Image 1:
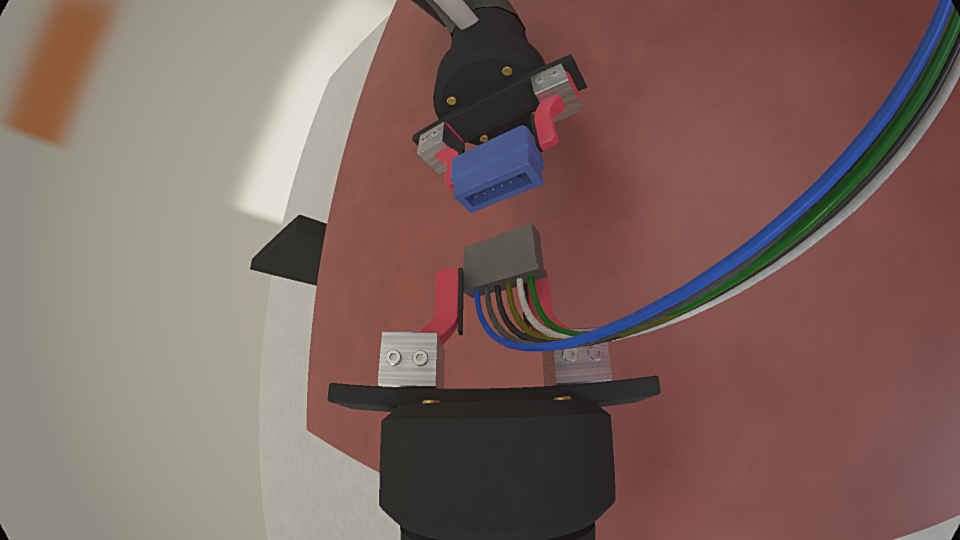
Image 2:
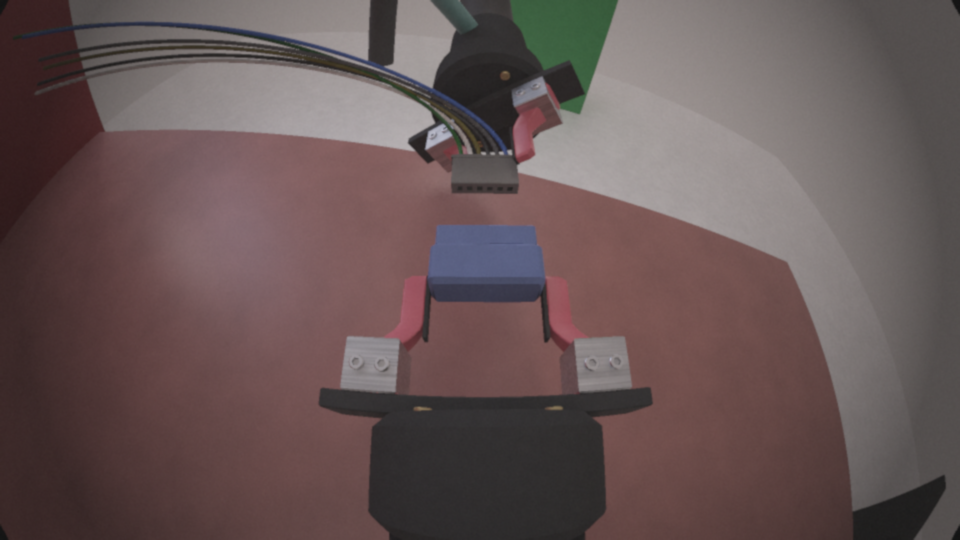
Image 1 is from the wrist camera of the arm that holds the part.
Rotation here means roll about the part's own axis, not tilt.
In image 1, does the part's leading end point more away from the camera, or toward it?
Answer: away
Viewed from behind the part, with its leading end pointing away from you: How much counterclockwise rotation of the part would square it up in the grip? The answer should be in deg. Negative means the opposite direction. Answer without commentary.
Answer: -32
